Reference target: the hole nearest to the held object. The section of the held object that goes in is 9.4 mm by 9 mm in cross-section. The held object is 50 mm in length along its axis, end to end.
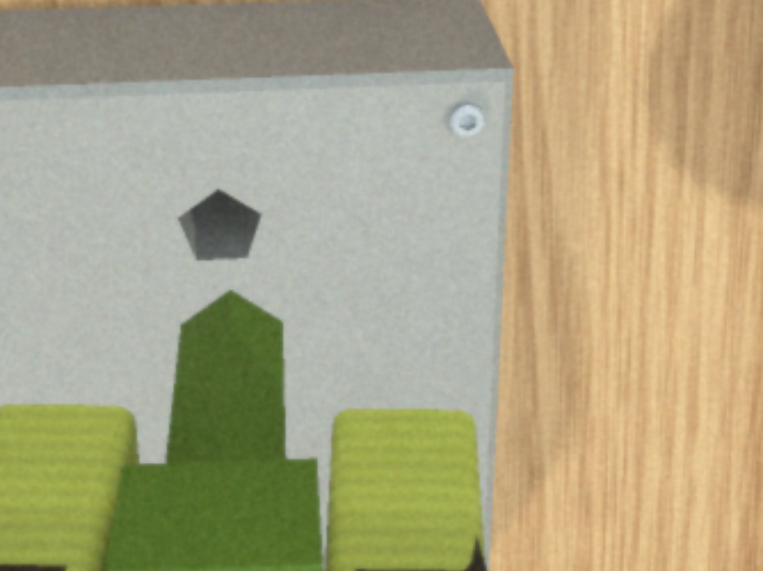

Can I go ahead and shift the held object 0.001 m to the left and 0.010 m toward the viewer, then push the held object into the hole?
No. That move goes the wrong way. Tilt the held object's back end 2.5 degrees to the right and 6.0 degrees away from the viewer, pivoting on its tip. Move the held object 0.001 m to the left and 0.010 m away from the viewer. Then slide it straight in.

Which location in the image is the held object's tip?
[232, 338]

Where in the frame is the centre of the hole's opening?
[220, 228]

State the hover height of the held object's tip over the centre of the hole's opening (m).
0.041 m

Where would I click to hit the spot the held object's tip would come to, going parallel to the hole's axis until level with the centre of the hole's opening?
[221, 152]

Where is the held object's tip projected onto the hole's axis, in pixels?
[231, 426]

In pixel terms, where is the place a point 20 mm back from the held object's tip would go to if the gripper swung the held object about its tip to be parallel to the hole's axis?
[240, 464]

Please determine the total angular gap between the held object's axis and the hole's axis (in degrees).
6.5 degrees
